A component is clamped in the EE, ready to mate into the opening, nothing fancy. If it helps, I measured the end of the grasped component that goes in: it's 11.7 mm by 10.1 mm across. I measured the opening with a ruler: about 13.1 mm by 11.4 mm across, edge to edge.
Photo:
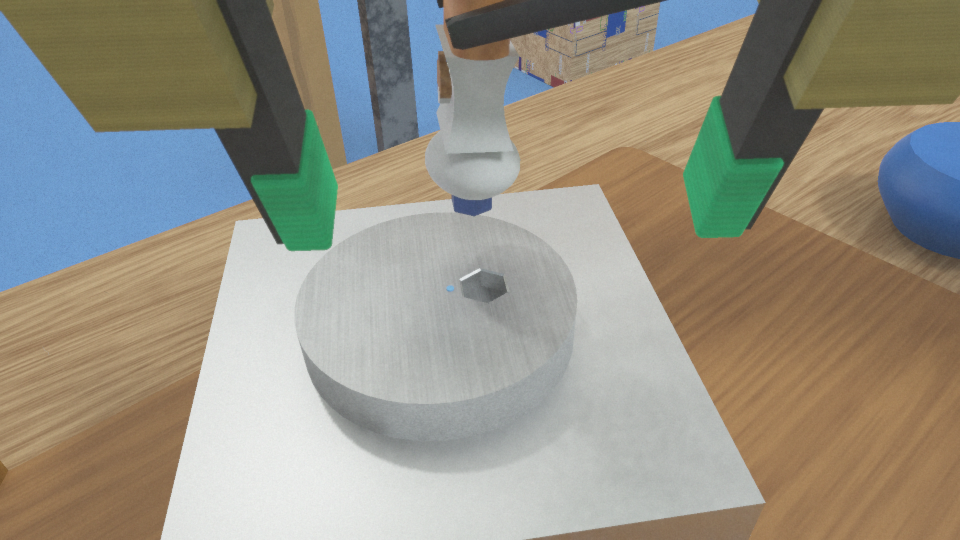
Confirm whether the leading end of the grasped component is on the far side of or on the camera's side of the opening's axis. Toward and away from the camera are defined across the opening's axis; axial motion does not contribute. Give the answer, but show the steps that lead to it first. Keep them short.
Leading end at x=471, y=205, opening at x=484, y=285
Gap along the axis ≈ 14.1 mm
Pushed straight in, it lands at x=473, y=247
Its miss has a component of 38.3 px away from the camera
Scale that way ≈ 2.33 px/mm
Offset = 38.3 / 2.33 = 16.4 mm
=> far side
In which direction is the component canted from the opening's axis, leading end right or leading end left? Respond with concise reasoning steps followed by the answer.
Leading end at x=471, y=205
50 mm back along its center line: x=475, y=12
If it were straight, that would be at x=464, y=18
The difference has a component of 11.6 px right
At about 4.49 px/mm, that's 11.6 / 4.49 = 2.6 mm
Its rear end leans asin(2.6 / 50) = 3° that way, so its leading end points left
=> left
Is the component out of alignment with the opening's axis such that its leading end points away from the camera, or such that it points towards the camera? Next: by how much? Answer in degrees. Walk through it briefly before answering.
Leading end at x=471, y=205
50 mm back along its center line: x=475, y=12
If it were straight, that would be at x=464, y=18
The difference has a component of 5.8 px away from the camera
At about 1.56 px/mm, that's 5.8 / 1.56 = 3.7 mm
Its rear end leans asin(3.7 / 50) = 4° that way, so its leading end points towards the camera
=> 4 deg towards
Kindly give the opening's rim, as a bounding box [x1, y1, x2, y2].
[461, 270, 506, 301]
